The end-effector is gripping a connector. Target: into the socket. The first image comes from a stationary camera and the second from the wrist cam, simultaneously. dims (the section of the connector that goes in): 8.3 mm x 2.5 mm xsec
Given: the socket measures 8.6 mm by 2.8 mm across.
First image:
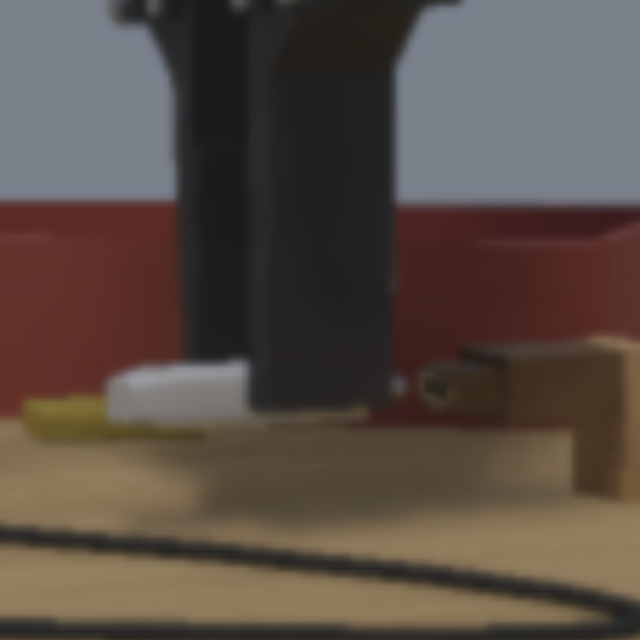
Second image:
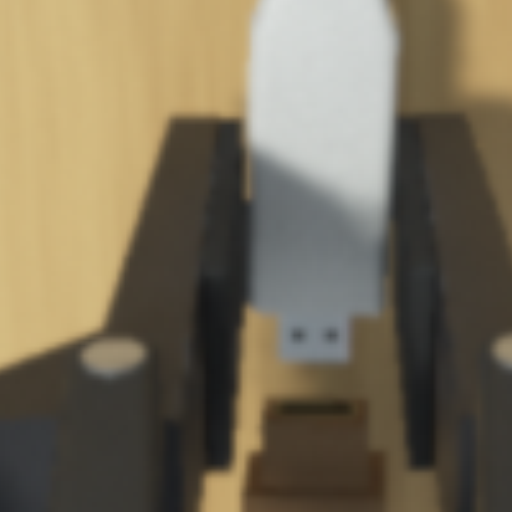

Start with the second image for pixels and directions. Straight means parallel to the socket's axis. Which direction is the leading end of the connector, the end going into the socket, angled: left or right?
left

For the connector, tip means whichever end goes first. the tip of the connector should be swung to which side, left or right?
right

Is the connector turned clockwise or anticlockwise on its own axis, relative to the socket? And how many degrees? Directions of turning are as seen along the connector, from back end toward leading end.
anticlockwise, 3°

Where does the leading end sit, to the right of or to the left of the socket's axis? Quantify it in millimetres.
0 mm
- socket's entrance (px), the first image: (434, 388)
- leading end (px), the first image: (394, 386)
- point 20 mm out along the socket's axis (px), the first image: (311, 395)
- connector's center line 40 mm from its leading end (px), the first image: (139, 399)
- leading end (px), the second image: (313, 357)
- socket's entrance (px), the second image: (315, 409)
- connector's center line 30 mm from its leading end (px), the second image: (322, 93)
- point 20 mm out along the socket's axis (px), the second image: (313, 240)
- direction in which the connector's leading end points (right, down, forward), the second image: [-0.04, 0.95, 0.32]
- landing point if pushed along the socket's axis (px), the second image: (314, 412)
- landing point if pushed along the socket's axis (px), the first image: (435, 384)
